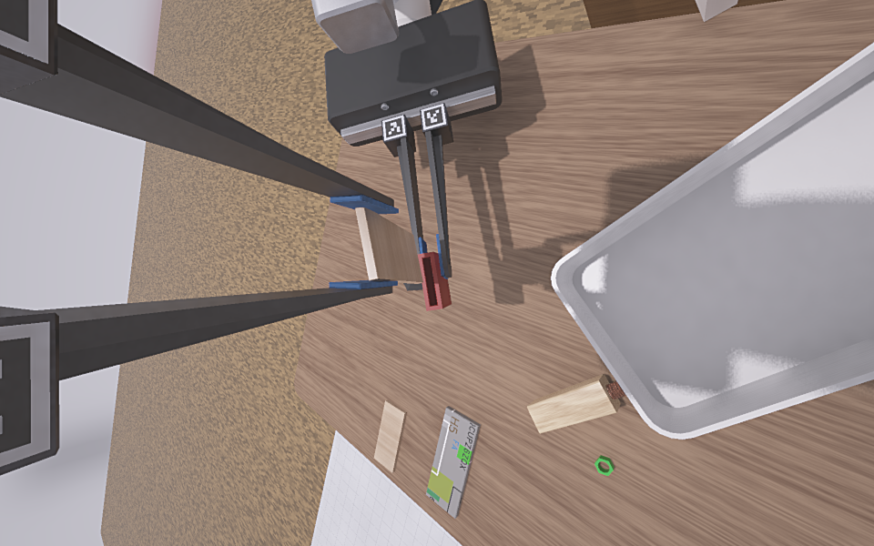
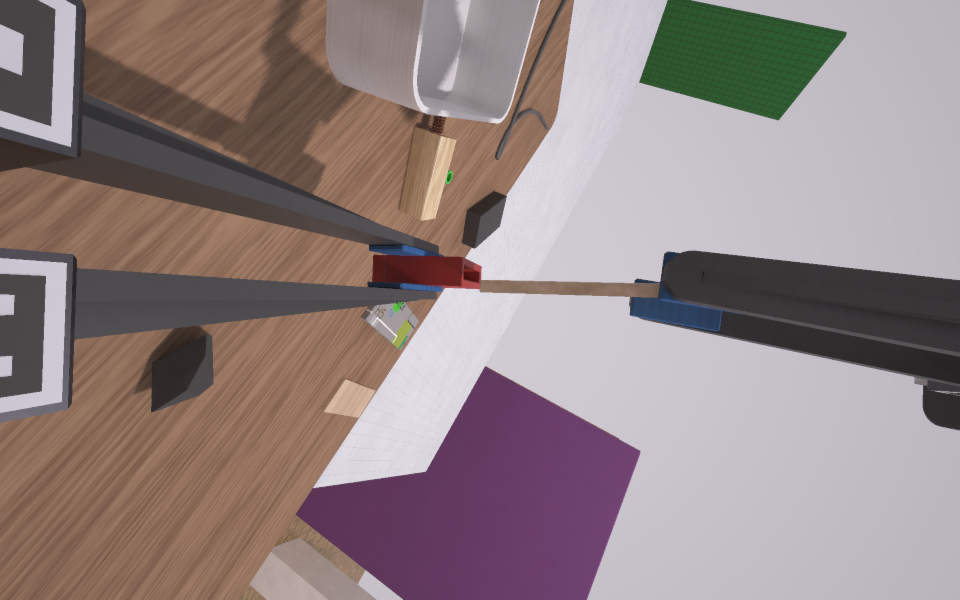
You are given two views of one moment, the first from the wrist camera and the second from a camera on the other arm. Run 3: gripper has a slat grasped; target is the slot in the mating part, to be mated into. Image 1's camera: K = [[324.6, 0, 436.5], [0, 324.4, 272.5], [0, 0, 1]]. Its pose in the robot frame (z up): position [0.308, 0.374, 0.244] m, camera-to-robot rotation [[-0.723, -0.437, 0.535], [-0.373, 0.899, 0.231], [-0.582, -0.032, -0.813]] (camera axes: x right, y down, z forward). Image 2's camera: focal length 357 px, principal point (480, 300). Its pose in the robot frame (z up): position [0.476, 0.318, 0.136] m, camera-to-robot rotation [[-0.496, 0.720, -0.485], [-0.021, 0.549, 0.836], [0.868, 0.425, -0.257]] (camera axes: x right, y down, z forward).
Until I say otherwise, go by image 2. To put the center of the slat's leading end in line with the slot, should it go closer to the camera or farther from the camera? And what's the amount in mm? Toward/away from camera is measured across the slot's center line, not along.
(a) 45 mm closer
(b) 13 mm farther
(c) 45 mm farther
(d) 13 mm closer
b

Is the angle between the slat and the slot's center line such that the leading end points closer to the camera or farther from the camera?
farther

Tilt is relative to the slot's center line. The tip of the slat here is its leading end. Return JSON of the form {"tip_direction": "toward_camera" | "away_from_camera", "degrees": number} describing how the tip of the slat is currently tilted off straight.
{"tip_direction": "away_from_camera", "degrees": 2}

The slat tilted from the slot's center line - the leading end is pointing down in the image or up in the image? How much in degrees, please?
1° down

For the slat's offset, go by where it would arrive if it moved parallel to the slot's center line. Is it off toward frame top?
No

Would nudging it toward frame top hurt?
No

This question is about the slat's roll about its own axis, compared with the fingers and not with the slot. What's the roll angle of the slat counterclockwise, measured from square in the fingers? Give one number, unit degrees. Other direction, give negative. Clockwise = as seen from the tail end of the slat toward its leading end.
14

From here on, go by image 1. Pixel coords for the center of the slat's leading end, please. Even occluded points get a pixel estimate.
(415, 259)

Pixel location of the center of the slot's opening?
(429, 281)

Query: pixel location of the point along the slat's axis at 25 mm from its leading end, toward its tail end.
(400, 254)

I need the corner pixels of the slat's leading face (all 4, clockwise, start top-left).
(407, 236), (413, 234), (423, 282), (417, 283)

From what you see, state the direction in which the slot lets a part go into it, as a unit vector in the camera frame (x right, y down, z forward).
[0.22, 0.01, 0.98]

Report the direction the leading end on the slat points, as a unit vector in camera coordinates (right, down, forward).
[0.21, 0.05, 0.98]

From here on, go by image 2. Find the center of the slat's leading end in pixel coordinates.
(489, 285)

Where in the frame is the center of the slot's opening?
(472, 275)

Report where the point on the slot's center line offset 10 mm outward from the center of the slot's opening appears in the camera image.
(500, 276)

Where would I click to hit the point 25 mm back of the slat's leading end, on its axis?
(568, 287)

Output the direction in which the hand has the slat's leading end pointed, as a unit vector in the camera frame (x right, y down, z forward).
[-0.97, -0.03, 0.23]

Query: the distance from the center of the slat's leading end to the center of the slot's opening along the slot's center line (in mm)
8

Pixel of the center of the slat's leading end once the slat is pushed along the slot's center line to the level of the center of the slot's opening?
(463, 284)

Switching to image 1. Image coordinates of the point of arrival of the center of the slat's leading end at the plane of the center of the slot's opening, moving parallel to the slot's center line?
(419, 260)
